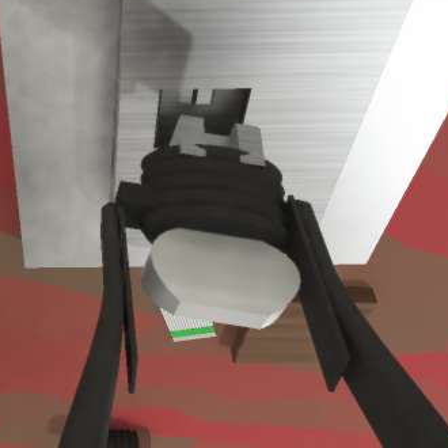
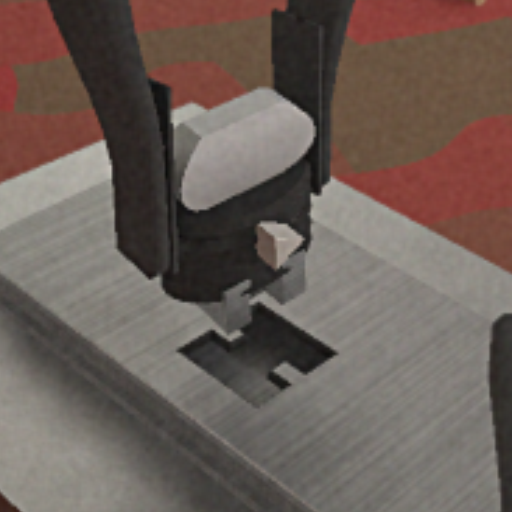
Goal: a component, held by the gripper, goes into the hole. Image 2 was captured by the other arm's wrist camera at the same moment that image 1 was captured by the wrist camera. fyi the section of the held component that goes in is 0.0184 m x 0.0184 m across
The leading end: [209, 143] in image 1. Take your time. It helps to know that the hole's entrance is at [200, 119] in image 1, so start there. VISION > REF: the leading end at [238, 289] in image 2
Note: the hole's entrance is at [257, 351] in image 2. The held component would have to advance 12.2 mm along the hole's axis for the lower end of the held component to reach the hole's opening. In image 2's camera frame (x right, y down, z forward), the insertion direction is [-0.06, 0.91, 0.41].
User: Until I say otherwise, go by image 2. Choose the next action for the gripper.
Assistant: Swing the component's tail end 3.2° right and 5.8° away from the camera, pivoting on its leading end. Turn it 7.7° counterclockwise, as seen from its tail end. Shift the component 4 mm right and 3 mm toward the camera. Then guide it straight in.
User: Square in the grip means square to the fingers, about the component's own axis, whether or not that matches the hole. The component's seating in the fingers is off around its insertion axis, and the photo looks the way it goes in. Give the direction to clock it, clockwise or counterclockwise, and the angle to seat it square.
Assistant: counterclockwise, 7.6°
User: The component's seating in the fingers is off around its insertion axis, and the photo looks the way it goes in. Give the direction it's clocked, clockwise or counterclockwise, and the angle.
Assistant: clockwise, 7.6°
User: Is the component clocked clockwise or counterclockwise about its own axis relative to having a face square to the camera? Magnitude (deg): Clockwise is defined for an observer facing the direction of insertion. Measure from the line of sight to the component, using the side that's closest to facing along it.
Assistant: Counterclockwise, 34.4°
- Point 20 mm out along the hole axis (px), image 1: [214, 184]
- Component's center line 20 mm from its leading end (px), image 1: [214, 217]
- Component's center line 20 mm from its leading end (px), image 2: [235, 207]
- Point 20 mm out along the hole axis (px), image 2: [261, 266]
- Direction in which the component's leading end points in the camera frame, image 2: [-0.01, 0.87, 0.50]
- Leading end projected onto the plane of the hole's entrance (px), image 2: [237, 340]
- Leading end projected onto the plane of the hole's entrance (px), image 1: [200, 105]
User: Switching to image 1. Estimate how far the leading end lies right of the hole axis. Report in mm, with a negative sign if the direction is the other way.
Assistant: 1
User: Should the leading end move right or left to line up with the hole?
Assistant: Left
